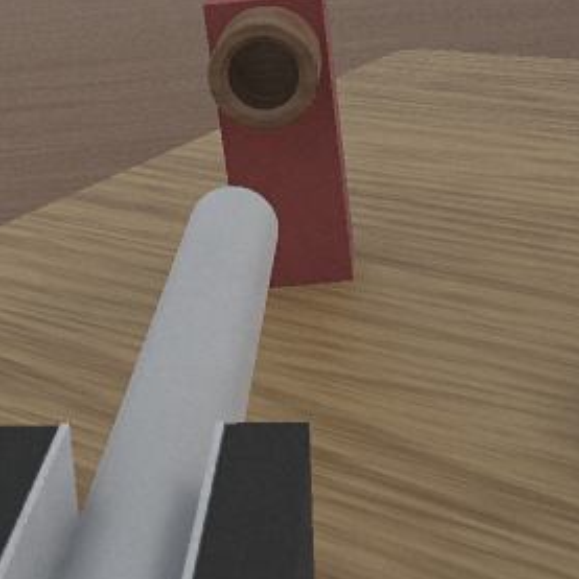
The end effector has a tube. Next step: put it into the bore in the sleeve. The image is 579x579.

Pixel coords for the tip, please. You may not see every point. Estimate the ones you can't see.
(233, 228)
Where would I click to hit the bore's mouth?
(263, 77)
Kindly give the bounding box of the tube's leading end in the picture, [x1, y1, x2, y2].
[189, 186, 278, 268]
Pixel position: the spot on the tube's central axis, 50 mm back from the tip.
(190, 387)
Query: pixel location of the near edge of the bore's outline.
(272, 44)
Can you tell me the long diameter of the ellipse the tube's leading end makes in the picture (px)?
89 px
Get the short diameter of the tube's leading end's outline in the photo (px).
82 px
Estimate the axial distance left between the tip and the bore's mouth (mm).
82.5 mm
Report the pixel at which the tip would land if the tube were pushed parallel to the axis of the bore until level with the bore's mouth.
(272, 85)
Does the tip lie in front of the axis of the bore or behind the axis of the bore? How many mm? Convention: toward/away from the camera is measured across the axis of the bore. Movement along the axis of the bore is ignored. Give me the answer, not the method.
Behind, 1.2 mm
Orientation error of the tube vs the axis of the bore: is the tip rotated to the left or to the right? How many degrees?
0 deg
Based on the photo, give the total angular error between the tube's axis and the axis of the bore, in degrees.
0 deg
